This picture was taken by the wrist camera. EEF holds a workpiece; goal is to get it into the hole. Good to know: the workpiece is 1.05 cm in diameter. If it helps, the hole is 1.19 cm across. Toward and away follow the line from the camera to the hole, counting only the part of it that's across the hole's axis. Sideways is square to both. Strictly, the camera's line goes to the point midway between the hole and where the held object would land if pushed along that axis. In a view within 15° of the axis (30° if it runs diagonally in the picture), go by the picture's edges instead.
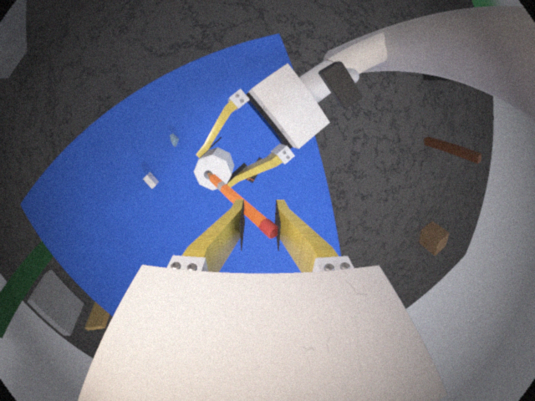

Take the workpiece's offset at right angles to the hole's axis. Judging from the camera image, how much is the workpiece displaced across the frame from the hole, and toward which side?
2.5 mm toward the left
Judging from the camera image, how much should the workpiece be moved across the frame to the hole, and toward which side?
2.5 mm toward the right
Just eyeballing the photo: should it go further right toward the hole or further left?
It should go further right.
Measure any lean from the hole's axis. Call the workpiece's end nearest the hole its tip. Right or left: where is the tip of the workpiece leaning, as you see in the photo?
left
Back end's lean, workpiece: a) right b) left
a
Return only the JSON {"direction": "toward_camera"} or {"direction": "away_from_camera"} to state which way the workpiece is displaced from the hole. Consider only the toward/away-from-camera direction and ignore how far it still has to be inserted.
{"direction": "toward_camera"}
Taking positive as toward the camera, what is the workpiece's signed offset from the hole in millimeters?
+4.1 mm
